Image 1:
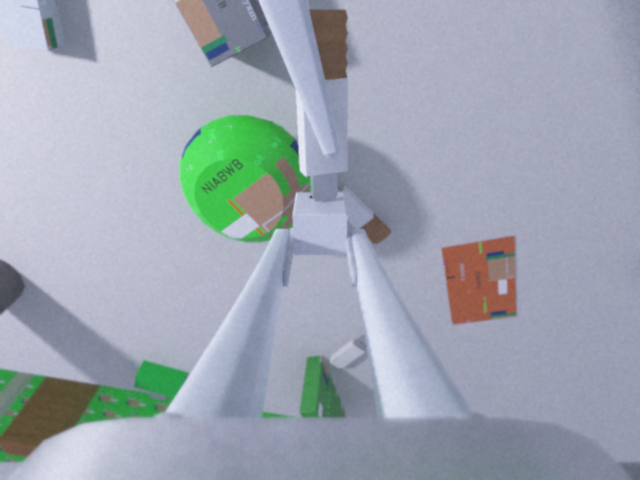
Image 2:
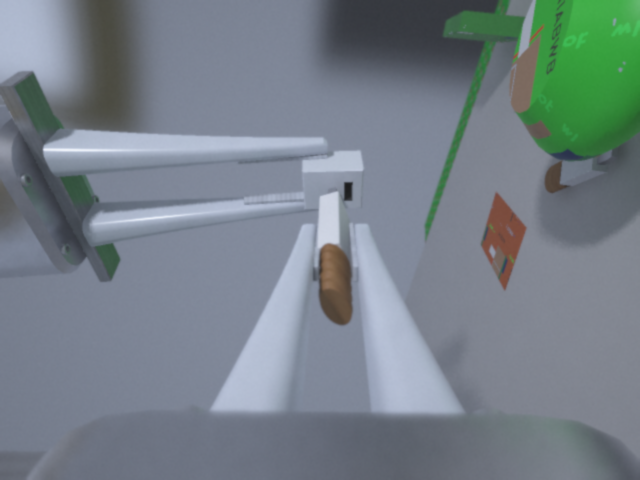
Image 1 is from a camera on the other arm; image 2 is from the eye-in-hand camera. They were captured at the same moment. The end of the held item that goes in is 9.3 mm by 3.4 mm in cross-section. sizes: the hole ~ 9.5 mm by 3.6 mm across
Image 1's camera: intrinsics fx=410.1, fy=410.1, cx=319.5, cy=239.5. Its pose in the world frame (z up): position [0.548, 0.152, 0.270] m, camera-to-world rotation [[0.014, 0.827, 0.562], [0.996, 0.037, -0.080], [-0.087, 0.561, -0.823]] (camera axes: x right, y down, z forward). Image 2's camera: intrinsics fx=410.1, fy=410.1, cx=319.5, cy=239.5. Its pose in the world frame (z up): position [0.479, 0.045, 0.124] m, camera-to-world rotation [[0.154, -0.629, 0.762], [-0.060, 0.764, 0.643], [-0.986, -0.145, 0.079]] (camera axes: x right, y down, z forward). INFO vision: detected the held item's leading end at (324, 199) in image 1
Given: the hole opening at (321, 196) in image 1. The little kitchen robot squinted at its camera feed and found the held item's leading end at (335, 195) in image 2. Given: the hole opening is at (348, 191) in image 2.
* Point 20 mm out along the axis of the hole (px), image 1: (321, 145)
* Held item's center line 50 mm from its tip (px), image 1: (321, 54)
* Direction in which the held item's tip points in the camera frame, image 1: [0.03, 0.89, 0.45]
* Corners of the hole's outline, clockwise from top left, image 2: (344, 181), (352, 181), (352, 200), (343, 201)
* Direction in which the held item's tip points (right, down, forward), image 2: [0.03, -0.62, 0.78]
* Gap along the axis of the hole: 1.0 mm
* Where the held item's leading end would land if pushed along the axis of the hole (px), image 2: (335, 193)
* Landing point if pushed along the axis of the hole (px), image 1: (324, 201)

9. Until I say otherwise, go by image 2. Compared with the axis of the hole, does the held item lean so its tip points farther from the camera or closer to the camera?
Farther

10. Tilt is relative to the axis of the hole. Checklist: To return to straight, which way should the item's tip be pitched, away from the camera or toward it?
The tip should be pitched 2° toward the camera.

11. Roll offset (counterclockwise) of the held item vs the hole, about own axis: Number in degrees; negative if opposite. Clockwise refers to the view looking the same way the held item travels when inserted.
18

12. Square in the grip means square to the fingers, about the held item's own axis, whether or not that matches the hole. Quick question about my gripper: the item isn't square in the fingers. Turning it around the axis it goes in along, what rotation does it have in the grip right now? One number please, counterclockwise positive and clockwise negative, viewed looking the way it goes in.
18°

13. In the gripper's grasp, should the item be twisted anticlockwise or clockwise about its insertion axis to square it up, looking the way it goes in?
Clockwise

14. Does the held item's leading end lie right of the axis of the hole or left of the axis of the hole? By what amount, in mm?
Left, 5.5 mm

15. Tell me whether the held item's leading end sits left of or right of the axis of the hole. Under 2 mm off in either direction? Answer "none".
Left

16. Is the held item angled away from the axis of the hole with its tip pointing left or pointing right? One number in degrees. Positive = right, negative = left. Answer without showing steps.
2

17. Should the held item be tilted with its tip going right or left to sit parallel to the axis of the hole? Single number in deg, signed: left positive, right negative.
2

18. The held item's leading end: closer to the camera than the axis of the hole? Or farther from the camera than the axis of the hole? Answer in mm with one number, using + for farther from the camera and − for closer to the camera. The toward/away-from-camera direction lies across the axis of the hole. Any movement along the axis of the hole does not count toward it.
0.5

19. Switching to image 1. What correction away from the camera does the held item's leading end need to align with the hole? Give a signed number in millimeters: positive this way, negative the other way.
5.4

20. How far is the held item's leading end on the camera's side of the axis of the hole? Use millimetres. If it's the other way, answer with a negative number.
5.4
